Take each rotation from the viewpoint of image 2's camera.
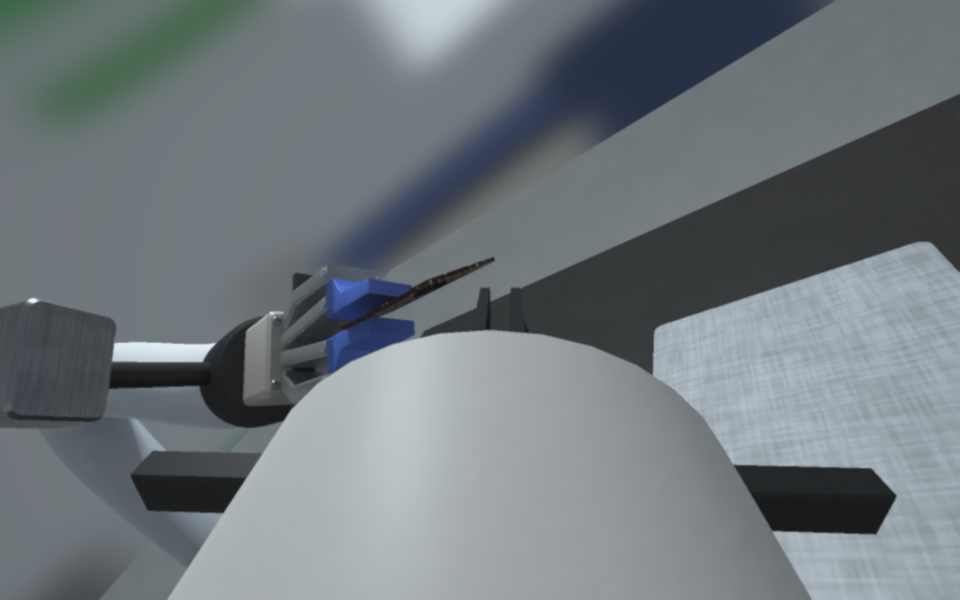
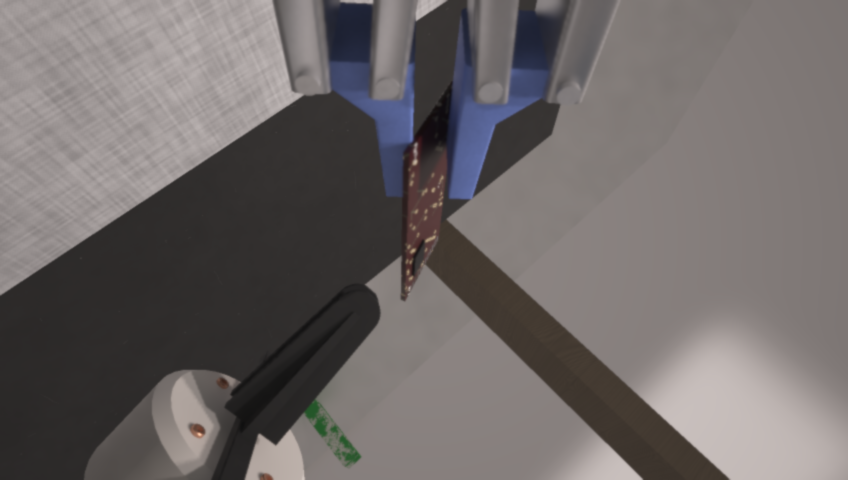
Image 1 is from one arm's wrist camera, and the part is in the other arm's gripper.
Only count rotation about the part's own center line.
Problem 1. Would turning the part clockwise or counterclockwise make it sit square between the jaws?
Counterclockwise
